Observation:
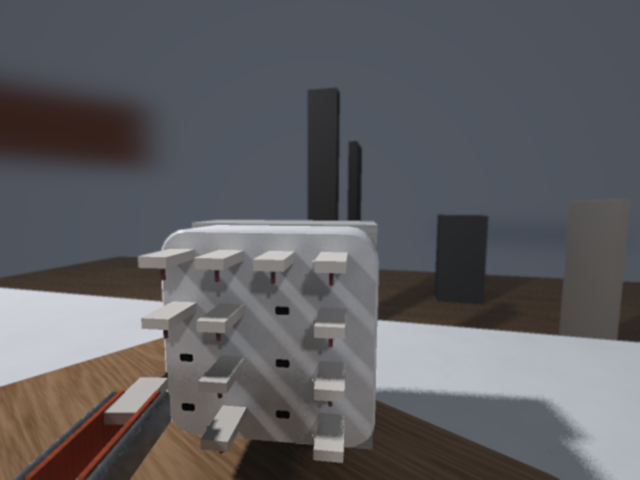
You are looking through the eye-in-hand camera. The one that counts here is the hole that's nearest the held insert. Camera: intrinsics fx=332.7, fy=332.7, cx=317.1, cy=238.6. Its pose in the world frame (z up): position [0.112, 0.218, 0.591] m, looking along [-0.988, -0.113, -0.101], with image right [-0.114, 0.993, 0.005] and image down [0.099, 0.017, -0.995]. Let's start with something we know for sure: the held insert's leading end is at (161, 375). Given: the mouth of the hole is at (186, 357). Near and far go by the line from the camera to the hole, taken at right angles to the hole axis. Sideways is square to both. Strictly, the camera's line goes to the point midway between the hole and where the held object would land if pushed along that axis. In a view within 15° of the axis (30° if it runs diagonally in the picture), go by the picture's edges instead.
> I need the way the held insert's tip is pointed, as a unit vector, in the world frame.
[-1.00, -0.10, 0.01]
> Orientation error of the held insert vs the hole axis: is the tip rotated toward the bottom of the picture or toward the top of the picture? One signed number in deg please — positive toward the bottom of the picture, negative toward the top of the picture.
-4
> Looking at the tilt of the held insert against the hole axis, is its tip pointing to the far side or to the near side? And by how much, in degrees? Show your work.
If it were straight, the held insert would be seen about 41° from end-on
It's seen about 37° from end-on
Its tail end leans 41 - 37 = 4° to the near side, so its tip points to the far side
Final answer: 4 deg to the far side
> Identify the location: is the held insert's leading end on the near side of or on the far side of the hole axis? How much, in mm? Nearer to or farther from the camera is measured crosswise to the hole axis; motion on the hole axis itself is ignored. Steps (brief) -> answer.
Tip at (161, 375), hole at (186, 357)
Gap along the axis ≈ 12.2 mm
Pushed straight in, it lands at (178, 360)
Its miss has a component of 7.9 px to the far side
Scale that way ≈ 2.16 px/mm
Offset = 7.9 / 2.16 = 3.7 mm
Final answer: 3.7 mm to the far side
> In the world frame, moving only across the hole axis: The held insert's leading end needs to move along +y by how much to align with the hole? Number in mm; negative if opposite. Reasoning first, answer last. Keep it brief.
Move toward the bottom of the picture ≈ 1.4 mm, along [0.00, 0.67, -0.74]
Move to the far side ≈ -3.6 mm, along [0.00, -0.74, -0.67]
y: 1.4 × 0.67 + -3.6 × -0.74 = 3.6 mm
Final answer: 3.6
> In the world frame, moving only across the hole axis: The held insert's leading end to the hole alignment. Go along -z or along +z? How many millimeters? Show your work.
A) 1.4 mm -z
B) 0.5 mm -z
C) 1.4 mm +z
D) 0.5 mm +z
Move toward the bottom of the picture ≈ 1.4 mm, along [0.00, 0.67, -0.74]
Move to the far side ≈ -3.6 mm, along [0.00, -0.74, -0.67]
z: 1.4 × -0.74 + -3.6 × -0.67 = 1.4 mm
Final answer: C
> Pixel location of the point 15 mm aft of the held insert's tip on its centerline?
(140, 397)
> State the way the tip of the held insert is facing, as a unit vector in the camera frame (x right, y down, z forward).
[0.02, -0.11, 0.99]
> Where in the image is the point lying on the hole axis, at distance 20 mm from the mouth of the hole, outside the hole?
(158, 382)
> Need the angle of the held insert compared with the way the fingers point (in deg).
1
